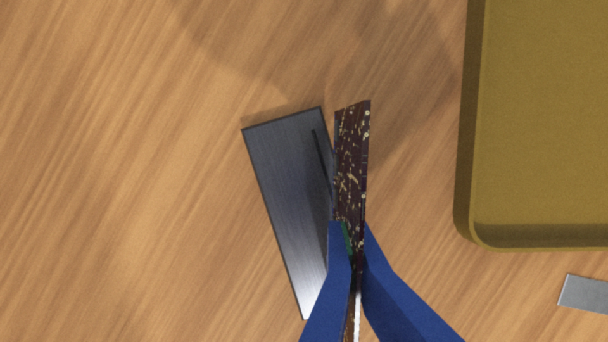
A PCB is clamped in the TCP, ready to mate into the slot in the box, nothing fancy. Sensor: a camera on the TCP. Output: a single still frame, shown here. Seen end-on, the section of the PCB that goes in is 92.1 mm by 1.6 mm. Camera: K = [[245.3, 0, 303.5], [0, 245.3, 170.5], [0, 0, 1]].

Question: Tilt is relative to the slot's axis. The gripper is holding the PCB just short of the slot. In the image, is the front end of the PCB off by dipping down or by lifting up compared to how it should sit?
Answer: up

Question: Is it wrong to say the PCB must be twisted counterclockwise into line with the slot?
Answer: No

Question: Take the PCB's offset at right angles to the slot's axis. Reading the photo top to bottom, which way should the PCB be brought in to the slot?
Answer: Toward the bottom

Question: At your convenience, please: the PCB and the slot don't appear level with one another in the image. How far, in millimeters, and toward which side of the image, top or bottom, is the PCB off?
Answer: Toward the top, 5.5 mm

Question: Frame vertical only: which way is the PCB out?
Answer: Toward the top

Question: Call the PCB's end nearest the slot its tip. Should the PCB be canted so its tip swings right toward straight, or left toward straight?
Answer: Left

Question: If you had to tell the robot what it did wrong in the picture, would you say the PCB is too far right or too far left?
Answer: I'd say it's too far left.
